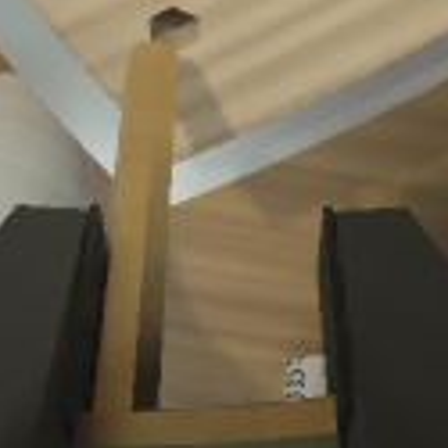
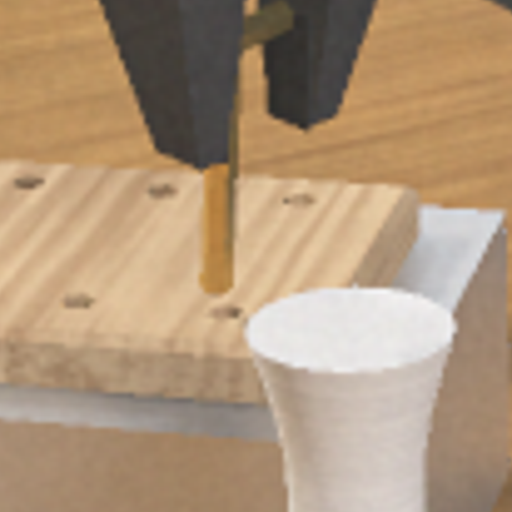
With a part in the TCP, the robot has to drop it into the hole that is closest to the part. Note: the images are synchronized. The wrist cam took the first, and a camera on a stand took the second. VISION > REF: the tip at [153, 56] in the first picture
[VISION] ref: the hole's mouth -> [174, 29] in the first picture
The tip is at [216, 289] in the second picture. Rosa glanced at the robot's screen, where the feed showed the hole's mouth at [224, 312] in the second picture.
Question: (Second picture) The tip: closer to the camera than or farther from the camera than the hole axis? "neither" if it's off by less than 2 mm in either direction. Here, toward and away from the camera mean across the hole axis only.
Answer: neither
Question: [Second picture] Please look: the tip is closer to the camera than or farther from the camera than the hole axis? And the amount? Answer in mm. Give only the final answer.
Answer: 1.2 mm closer
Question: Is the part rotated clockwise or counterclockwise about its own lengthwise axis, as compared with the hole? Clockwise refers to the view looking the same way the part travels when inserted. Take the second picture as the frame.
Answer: clockwise
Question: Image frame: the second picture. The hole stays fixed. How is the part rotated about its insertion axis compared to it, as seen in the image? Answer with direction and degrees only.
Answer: clockwise 22 degrees
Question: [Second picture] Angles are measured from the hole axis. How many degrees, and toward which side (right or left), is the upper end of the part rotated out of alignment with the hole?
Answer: 4° to the right
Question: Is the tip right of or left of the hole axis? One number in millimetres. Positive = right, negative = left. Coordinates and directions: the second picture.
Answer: -0.9
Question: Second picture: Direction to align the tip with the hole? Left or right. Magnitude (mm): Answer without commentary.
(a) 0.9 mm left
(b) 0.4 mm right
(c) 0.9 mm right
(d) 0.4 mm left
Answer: c
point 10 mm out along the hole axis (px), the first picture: [167, 103]
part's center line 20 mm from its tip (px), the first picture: [134, 258]
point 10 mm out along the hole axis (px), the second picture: [221, 237]
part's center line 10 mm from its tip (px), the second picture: [219, 216]
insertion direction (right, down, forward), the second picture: [0.04, 0.96, 0.26]
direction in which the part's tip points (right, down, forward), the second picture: [-0.03, 0.94, 0.33]
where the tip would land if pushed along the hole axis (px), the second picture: [217, 316]
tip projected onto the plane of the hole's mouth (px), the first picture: [156, 31]
